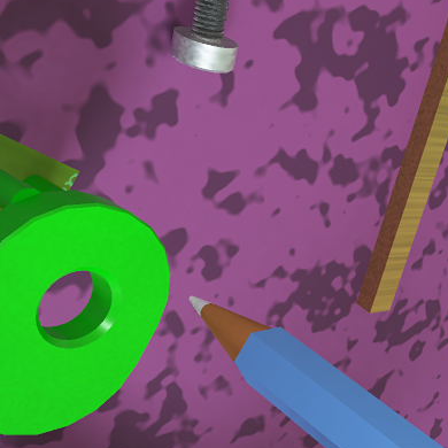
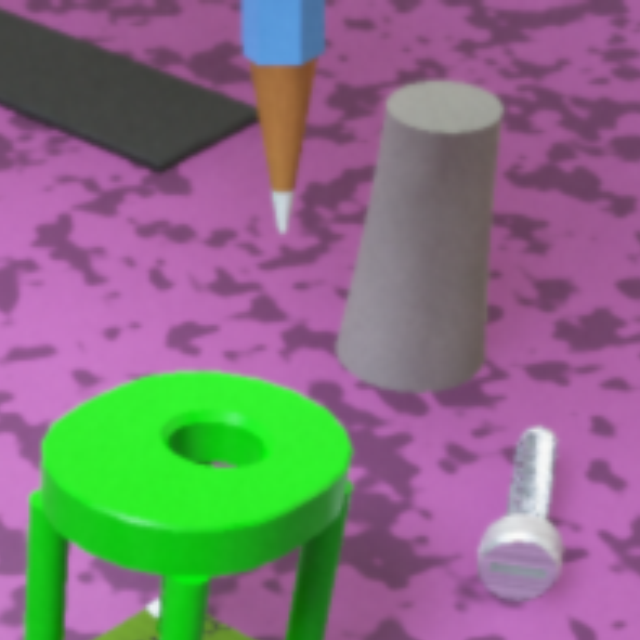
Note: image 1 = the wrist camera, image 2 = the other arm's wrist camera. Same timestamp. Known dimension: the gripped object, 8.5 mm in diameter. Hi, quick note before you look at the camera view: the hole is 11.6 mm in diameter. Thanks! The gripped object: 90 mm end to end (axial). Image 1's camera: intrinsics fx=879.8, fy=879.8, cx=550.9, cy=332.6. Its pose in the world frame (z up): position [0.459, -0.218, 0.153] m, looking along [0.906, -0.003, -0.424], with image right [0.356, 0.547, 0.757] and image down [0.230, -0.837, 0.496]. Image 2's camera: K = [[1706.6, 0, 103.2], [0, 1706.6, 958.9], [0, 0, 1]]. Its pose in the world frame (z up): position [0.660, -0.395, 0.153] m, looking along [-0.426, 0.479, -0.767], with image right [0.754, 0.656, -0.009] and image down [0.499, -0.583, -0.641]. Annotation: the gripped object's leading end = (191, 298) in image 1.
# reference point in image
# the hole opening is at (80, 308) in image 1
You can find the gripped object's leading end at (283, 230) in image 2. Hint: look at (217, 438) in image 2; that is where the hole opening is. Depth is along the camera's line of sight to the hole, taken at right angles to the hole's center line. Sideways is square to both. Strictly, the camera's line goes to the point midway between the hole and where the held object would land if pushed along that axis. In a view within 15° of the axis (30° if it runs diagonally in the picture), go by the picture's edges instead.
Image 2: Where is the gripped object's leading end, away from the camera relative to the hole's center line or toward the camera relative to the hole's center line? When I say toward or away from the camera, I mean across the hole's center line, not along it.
Away
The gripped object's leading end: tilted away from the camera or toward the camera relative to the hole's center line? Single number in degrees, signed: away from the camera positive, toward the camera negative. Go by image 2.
-1
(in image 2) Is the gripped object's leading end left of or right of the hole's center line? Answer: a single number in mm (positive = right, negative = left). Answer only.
4.4
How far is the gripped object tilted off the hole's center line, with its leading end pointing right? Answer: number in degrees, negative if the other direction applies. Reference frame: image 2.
8
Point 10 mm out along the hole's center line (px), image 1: (120, 334)
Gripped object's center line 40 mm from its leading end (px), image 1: (367, 435)
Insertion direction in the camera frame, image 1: [-0.81, -0.40, 0.42]
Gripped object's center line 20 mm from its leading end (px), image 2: (283, 35)
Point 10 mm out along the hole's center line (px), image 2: (227, 356)
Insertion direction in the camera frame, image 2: [-0.06, 0.70, 0.71]
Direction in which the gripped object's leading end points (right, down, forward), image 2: [0.07, 0.72, 0.69]
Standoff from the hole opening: 20.9 mm
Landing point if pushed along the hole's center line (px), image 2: (259, 404)
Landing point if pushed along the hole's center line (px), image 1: (103, 245)
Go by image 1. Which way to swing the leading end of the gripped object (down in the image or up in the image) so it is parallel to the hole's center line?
Down
